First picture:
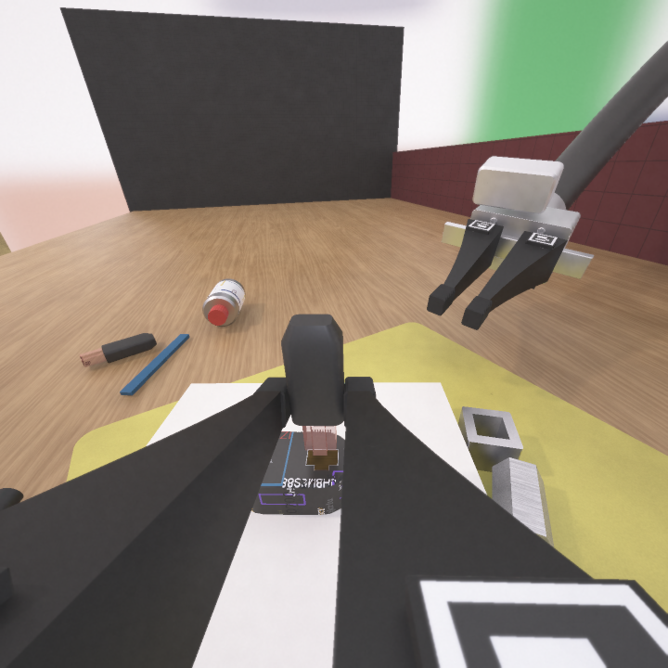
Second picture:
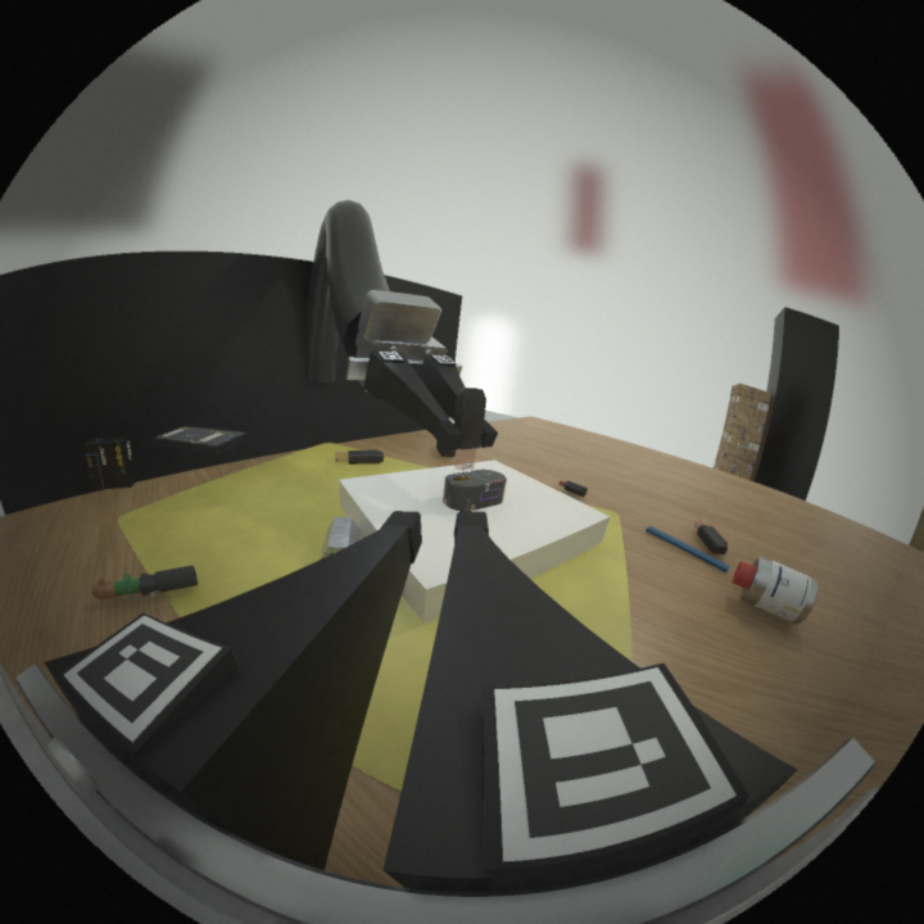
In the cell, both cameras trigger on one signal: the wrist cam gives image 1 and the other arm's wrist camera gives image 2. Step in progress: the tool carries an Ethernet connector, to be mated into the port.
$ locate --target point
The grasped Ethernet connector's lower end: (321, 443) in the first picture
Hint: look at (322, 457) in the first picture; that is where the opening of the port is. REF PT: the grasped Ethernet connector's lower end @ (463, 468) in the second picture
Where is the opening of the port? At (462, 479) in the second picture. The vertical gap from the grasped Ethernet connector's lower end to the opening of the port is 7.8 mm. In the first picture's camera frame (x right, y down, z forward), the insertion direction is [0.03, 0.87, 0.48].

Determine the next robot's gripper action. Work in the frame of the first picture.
It's lined up and straight, so slide it straight in.
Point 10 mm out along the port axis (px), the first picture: (321, 439)
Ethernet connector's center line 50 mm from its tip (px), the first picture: (311, 328)
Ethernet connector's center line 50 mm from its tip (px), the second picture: (472, 393)
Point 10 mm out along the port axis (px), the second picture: (464, 465)
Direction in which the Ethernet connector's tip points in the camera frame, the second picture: [-0.11, 0.94, 0.31]
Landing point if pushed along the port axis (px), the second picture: (462, 479)
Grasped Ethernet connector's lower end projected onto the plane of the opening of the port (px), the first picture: (322, 457)
